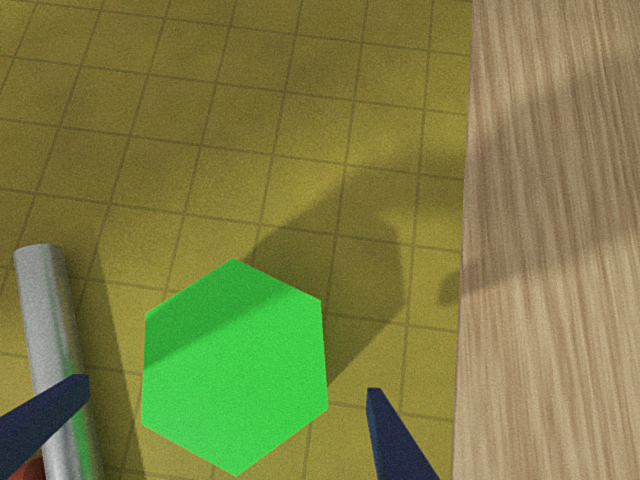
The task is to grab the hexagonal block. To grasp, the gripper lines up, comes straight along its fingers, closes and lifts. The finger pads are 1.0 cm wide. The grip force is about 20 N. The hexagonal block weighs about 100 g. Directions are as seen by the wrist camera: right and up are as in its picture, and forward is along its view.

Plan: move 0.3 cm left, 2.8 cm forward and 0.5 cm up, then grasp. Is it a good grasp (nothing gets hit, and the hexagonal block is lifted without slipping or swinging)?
Yes.

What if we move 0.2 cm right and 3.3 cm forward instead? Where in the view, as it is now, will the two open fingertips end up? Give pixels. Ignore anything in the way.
(147, 352) and (361, 362)

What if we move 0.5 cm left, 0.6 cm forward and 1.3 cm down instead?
(87, 418) and (349, 430)

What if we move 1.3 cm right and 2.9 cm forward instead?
(171, 355) and (390, 365)

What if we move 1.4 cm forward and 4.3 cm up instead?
(115, 244) and (361, 255)

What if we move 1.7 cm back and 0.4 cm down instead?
(47, 428) and (374, 443)
